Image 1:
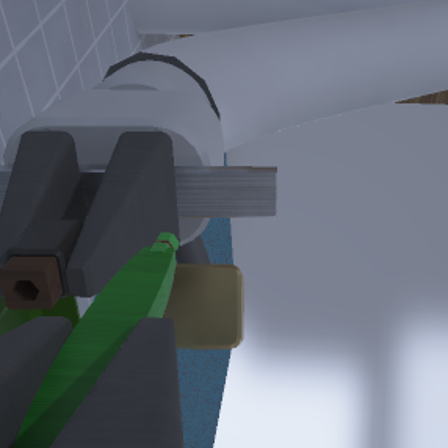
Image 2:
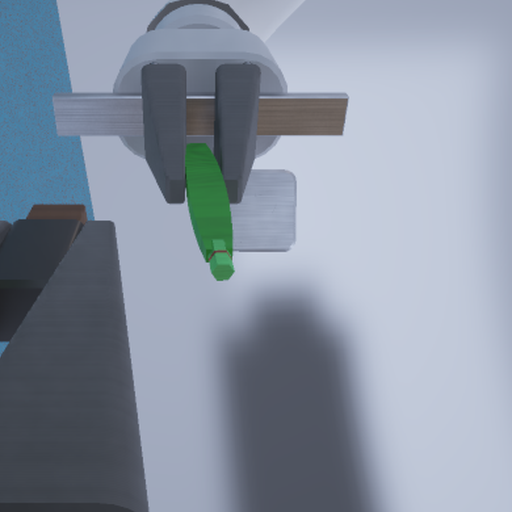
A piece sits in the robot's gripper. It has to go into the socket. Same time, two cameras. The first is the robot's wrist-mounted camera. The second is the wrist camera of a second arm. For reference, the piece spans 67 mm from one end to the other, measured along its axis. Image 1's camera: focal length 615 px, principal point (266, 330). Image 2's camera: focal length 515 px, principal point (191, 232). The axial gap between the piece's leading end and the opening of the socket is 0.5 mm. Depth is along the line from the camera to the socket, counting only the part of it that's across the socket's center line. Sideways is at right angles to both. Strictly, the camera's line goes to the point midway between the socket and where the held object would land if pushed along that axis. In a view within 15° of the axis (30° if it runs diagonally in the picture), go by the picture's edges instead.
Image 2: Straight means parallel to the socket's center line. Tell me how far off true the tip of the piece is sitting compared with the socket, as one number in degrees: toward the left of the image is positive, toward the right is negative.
-4°
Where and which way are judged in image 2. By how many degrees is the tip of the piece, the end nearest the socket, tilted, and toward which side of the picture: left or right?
4° to the right
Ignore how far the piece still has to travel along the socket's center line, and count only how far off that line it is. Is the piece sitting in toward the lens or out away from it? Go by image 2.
out
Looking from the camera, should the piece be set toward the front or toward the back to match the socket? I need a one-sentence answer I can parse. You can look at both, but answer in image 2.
It should be set toward the front.
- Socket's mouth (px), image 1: (25, 290)
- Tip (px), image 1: (168, 242)
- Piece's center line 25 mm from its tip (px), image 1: (134, 301)
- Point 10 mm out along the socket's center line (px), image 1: (8, 313)
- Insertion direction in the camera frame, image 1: [0.02, -0.52, 0.86]
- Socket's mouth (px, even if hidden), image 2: (61, 225)
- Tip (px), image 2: (223, 272)
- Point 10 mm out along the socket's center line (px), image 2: (72, 201)
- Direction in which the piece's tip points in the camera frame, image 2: [0.08, 0.53, -0.85]
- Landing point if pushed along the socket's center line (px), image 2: (223, 274)
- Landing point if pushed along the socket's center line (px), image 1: (168, 241)
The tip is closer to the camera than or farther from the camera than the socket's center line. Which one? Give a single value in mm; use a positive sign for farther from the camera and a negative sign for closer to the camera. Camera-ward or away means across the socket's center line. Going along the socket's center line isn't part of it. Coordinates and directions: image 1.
-28
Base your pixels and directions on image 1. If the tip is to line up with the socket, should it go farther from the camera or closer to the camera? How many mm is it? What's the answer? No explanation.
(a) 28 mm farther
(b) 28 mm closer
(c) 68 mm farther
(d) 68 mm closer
a
